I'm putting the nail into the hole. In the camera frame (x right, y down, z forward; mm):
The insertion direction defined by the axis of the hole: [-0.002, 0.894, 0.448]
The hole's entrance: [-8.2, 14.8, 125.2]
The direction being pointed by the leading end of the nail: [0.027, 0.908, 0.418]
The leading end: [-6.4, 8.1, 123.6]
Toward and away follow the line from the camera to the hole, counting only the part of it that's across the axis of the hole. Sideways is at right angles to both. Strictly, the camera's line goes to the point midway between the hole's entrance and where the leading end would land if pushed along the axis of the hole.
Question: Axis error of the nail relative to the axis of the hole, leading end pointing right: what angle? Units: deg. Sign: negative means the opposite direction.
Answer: 2
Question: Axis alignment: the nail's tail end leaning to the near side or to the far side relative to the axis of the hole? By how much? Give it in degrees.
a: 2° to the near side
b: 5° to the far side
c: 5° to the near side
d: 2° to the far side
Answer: d
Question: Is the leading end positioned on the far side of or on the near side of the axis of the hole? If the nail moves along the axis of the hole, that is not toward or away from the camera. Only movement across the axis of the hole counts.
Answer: Far side
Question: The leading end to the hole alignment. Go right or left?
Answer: Left
